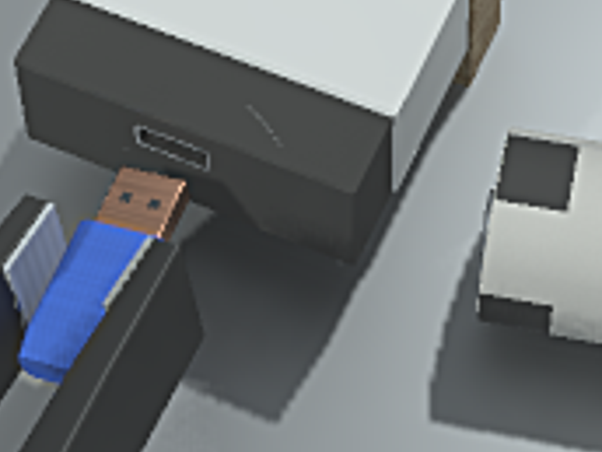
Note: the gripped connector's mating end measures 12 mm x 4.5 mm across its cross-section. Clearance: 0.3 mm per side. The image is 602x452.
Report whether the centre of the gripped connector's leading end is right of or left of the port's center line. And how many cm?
0.0 cm
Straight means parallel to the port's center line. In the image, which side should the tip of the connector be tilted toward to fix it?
Right
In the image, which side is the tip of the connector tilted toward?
Left
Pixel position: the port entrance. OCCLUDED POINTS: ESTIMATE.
[172, 147]
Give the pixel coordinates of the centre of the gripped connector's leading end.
[156, 180]
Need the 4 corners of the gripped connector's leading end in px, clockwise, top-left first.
[121, 165], [186, 180], [192, 195], [128, 180]
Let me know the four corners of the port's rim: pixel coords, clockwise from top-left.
[137, 126], [206, 152], [207, 168], [139, 142]
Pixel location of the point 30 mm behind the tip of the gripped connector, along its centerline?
[83, 330]
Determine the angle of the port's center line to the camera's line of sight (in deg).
64 degrees
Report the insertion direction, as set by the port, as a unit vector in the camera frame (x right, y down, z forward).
[0.45, -0.76, 0.47]
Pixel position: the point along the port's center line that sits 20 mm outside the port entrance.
[119, 243]
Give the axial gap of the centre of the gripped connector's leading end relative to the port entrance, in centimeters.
0.6 cm
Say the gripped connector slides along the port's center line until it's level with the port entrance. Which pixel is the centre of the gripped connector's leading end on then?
[172, 151]
